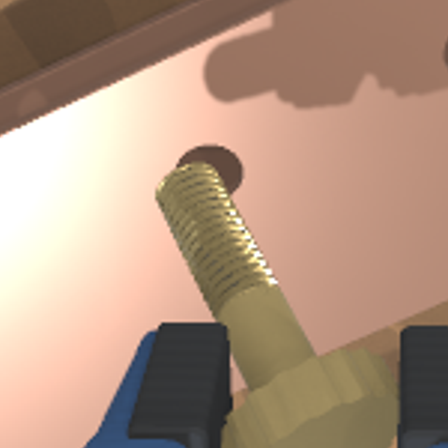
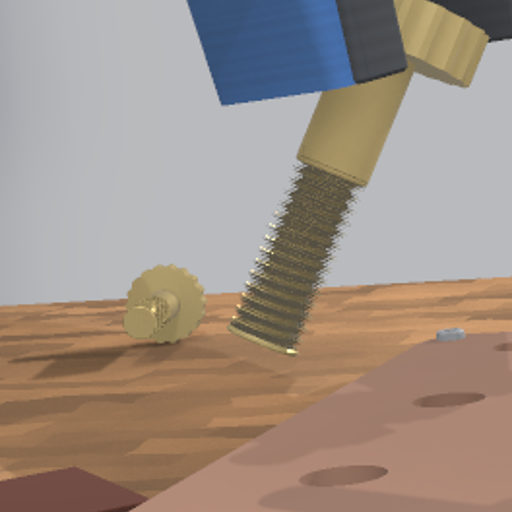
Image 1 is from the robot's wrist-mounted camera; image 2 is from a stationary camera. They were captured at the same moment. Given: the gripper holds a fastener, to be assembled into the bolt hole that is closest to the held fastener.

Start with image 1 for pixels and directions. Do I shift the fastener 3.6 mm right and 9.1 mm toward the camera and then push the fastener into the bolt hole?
Not yet. That move goes the wrong way. Tilt the fastener's rear end 23° left and 16° toward the camera, pivoting on its leading end. Shift the fastener 3.6 mm right and 9.1 mm away from the camera. Then push it straight in.
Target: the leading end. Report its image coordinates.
(185, 184)
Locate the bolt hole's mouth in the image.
(209, 173)
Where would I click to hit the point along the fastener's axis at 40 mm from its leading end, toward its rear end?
(302, 409)
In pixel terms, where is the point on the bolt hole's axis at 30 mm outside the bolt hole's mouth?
(207, 289)
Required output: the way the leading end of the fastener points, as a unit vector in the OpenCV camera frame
[-0.48, -0.66, 0.58]
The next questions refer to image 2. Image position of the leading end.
(261, 342)
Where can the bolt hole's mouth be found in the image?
(343, 475)
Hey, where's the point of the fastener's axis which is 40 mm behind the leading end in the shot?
(381, 49)
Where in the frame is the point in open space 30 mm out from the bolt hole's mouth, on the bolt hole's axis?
(320, 238)
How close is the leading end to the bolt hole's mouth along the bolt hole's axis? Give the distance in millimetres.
17.1 mm
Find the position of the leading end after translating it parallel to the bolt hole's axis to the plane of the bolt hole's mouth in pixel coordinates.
(275, 475)
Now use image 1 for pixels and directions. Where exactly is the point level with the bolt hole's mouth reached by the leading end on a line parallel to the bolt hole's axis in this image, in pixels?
(188, 125)
